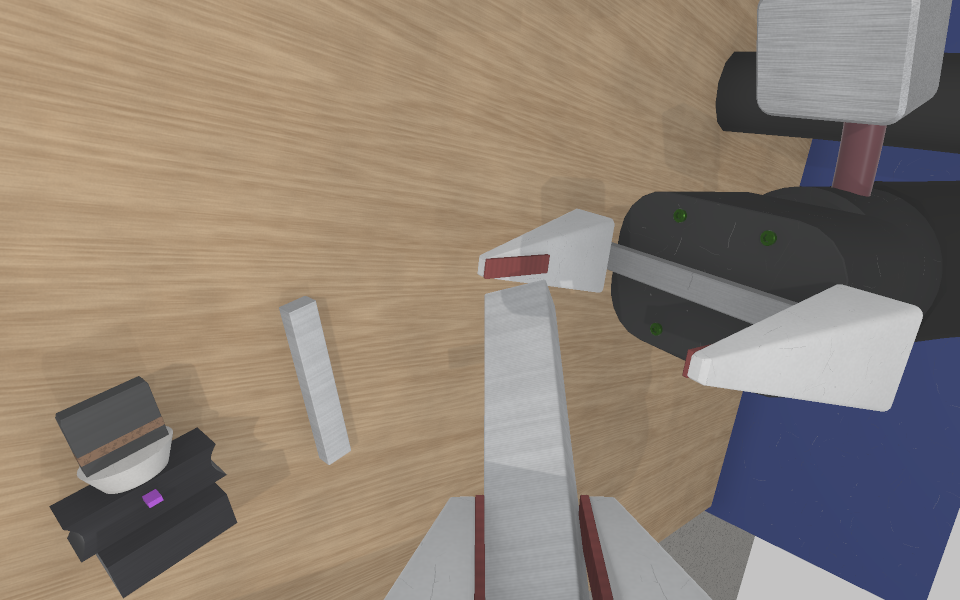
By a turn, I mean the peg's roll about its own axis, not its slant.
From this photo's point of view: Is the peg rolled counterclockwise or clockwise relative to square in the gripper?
counterclockwise
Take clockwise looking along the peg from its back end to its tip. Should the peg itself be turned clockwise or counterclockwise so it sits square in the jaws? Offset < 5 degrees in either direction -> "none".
clockwise
